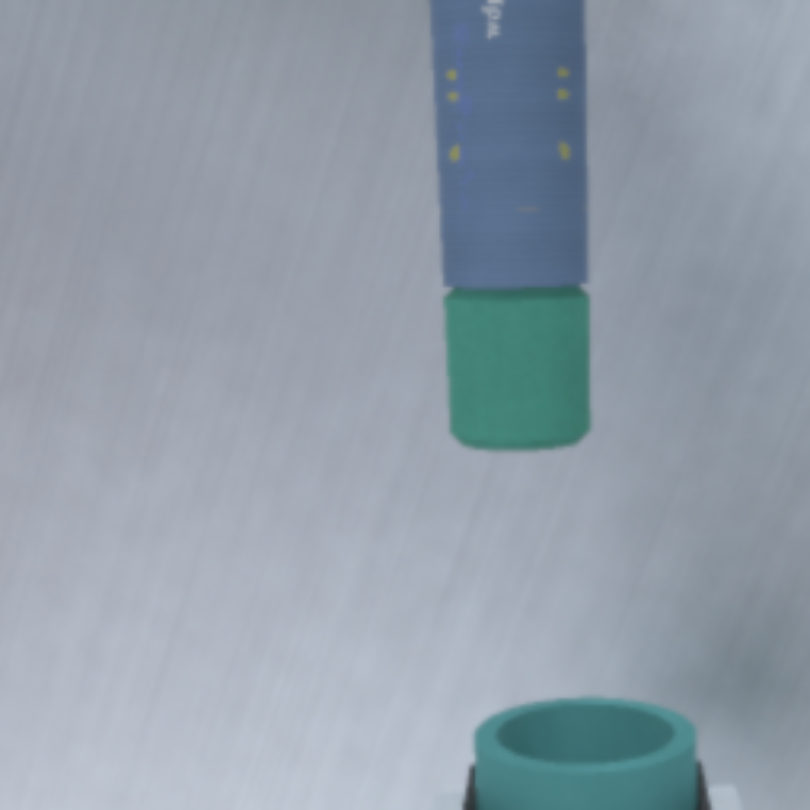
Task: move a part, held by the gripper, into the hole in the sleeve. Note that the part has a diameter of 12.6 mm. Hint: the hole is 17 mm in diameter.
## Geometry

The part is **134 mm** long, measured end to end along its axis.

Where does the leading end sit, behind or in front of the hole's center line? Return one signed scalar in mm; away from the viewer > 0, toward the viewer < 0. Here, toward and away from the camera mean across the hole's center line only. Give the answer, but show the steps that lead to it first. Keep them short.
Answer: Leading end at (520, 442), hole at (585, 732)
Gap along the axis ≈ 27.4 mm
Pushed straight in, it lands at (529, 731)
Its miss has a component of 2.1 px away from the viewer
Scale that way ≈ 3.51 px/mm
Offset = 2.1 / 3.51 = 0.6 mm
Answer: 0.6
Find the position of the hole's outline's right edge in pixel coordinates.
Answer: (674, 730)
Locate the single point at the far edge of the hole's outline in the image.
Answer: (583, 704)
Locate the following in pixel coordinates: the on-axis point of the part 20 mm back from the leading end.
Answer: (513, 201)
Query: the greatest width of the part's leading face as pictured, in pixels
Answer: 118
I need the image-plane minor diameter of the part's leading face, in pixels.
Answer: 18
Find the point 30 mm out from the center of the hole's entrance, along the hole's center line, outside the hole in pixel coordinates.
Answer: (580, 411)
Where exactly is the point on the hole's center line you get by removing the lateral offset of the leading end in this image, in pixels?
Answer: (580, 441)
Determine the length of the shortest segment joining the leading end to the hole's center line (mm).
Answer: 5.4
